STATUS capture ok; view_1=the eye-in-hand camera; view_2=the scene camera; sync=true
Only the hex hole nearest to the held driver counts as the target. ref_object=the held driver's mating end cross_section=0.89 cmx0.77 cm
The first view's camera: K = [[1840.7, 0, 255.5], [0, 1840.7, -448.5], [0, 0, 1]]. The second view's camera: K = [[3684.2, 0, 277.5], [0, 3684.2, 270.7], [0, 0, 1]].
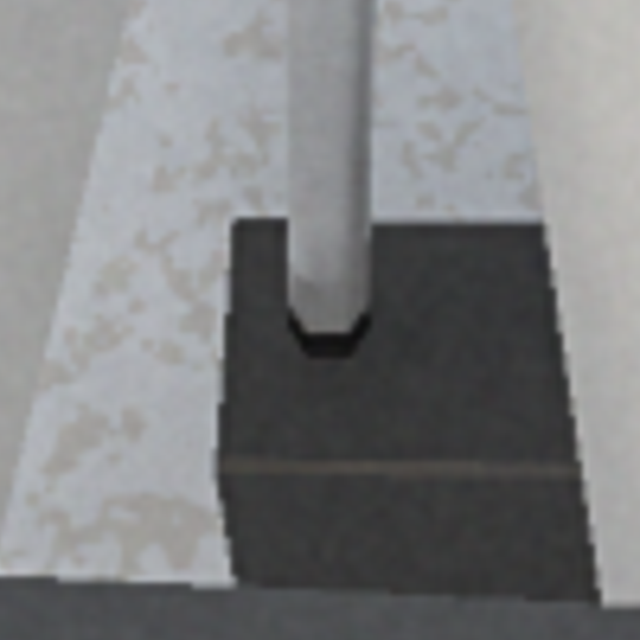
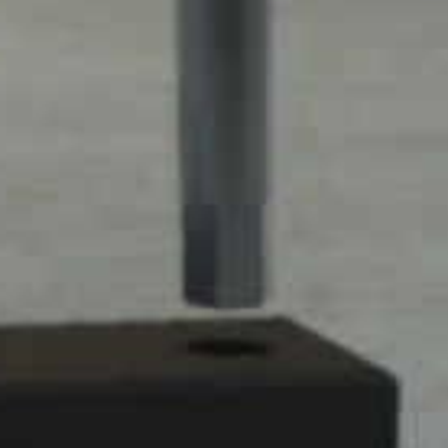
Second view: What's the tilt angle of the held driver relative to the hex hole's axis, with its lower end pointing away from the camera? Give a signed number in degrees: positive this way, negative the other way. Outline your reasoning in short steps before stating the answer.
If it were straight, the held driver would be seen about 80° from end-on
It's seen about 77° from end-on
Its top leans 80 - 77 = 3° towards the camera, so its lower end points away from the camera
Answer: 3
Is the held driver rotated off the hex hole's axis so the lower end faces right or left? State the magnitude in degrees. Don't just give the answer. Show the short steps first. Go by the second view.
Lower end at (228, 301)
20 mm back along its center line: (225, 88)
If it were straight, that would be at (233, 87)
The difference has a component of 8.7 px left
At about 10.91 px/mm, that's 8.7 / 10.91 = 0.8 mm
Its top leans asin(0.8 / 20) = 2° that way, so its lower end points right
Answer: Right, 2°
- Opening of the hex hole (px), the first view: (329, 322)
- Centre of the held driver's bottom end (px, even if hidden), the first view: (327, 303)
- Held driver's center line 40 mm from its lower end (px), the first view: (329, 66)
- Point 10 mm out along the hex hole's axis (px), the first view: (324, 272)
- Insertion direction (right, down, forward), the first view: [0.07, 0.80, 0.60]
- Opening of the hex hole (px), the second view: (227, 347)
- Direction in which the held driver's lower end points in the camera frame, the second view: [0.01, 0.98, 0.21]
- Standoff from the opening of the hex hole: 4.3 mm
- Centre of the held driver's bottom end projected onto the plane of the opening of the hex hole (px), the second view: (227, 347)
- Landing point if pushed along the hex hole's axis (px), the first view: (329, 324)
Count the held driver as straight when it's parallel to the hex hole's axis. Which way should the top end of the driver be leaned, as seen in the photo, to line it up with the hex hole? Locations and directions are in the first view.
Left
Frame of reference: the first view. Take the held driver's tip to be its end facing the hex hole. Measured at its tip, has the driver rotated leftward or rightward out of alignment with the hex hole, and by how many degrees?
Leftward, 3°
